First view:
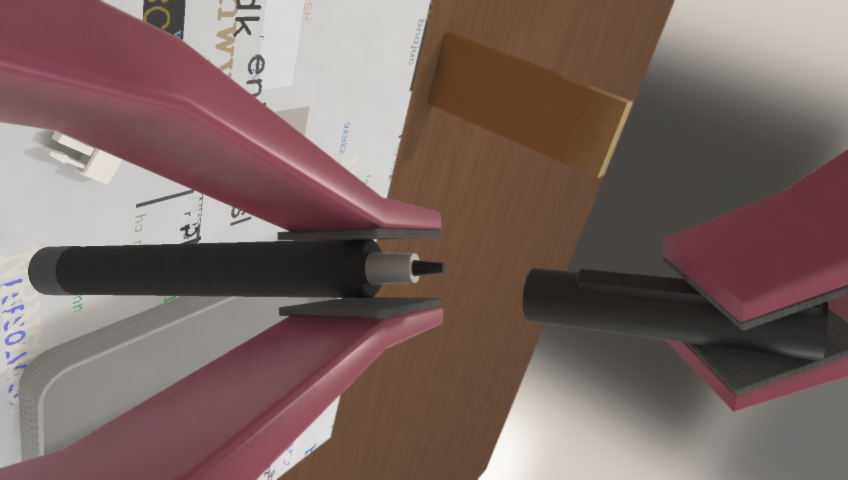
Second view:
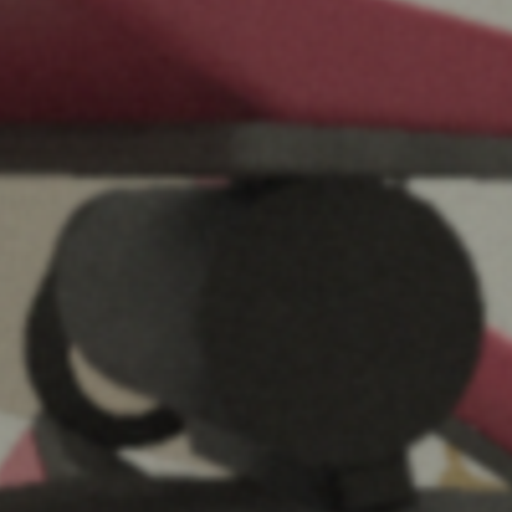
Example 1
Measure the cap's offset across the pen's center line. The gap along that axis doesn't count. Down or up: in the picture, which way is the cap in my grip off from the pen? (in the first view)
down

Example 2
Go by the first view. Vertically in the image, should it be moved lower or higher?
Higher

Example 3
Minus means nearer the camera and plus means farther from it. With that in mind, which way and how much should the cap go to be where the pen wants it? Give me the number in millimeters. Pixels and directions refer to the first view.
-2.3 mm

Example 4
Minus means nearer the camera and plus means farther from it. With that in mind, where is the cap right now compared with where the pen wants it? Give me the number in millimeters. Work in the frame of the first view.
+2.3 mm

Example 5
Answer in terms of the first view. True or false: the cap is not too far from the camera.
False

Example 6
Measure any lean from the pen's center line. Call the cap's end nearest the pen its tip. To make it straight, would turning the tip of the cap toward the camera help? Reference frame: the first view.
Yes

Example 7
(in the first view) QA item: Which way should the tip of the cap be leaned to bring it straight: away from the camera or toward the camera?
The tip should be leaned 4° toward the camera.

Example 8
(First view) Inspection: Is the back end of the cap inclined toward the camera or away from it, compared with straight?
The back end is inclined 4° toward the camera.

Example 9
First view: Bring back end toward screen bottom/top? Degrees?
Toward screen top, 6°

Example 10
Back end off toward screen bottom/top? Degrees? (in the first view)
Toward screen bottom, 6°
